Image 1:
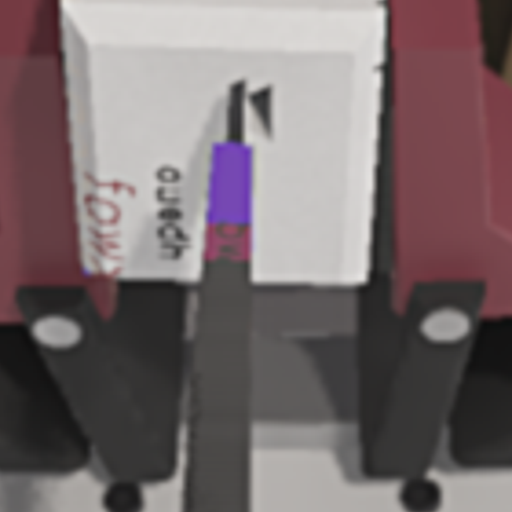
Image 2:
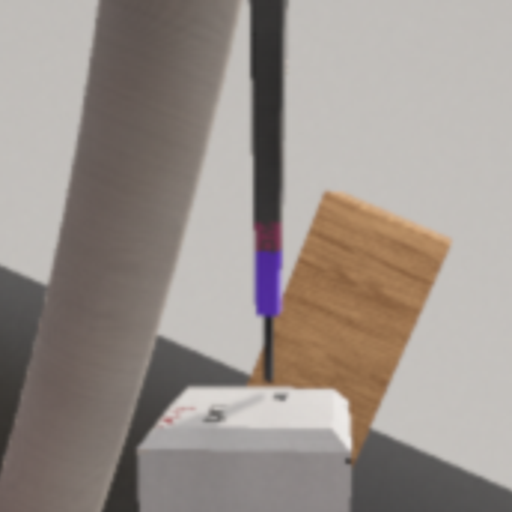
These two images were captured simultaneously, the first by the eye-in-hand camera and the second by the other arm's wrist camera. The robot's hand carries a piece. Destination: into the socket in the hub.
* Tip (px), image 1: [237, 101]
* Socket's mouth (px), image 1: [260, 112]
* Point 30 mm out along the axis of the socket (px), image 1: [249, 429]
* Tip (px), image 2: [268, 379]
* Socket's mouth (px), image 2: [279, 396]
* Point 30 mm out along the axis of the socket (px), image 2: [281, 153]
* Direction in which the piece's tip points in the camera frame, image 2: [0.00, 0.96, 0.27]
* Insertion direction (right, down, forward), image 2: [0.00, 0.96, 0.27]
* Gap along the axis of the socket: 1.7 mm
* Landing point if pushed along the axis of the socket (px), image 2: [268, 392]
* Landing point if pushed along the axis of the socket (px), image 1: [238, 85]
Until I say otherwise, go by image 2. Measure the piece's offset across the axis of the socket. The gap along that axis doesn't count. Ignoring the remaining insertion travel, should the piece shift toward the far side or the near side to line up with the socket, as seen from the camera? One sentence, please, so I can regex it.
It should shift toward the near side.
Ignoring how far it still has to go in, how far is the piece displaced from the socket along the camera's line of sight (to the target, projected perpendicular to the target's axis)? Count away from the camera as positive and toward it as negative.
+2.7 mm
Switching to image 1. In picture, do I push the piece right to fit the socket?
Yes
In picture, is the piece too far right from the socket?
No
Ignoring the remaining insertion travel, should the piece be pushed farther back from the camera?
Yes.
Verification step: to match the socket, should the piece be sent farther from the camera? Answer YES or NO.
YES
